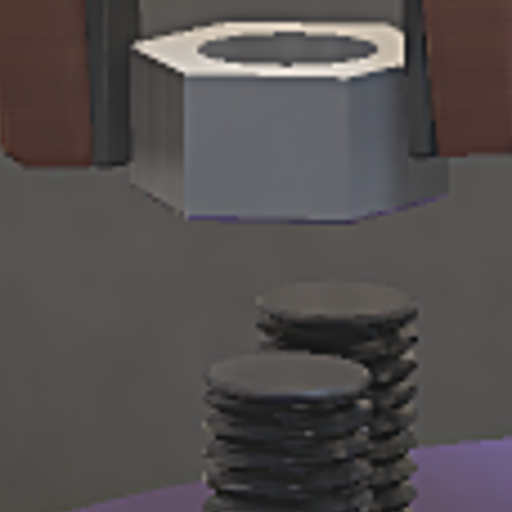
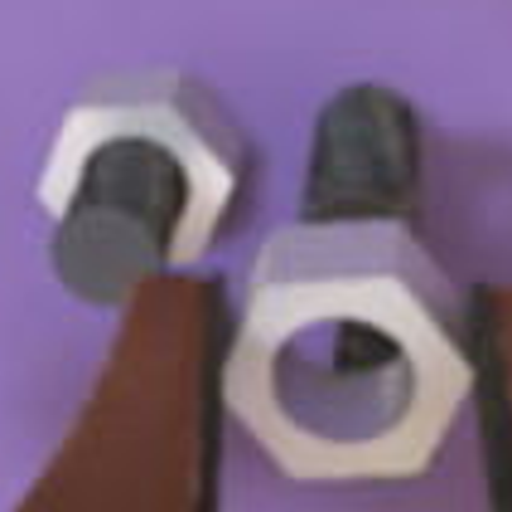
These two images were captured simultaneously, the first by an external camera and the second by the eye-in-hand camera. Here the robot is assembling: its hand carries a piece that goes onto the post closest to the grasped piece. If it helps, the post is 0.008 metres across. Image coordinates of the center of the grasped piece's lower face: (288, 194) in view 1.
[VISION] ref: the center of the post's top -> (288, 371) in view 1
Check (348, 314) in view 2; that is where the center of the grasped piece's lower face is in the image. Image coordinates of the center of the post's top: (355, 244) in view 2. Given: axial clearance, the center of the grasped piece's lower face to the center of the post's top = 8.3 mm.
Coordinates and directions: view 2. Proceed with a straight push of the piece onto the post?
Yes. It's lined up and straight, so guide it straight on.
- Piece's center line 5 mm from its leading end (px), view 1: (288, 87)
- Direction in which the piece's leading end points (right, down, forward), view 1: [0.01, 0.99, 0.11]
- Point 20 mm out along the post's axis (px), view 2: (335, 435)
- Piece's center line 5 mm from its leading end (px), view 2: (344, 362)
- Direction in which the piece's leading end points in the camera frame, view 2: [0.13, -0.33, 0.94]
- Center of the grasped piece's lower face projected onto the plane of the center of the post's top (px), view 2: (356, 244)
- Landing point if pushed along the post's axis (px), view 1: (287, 371)
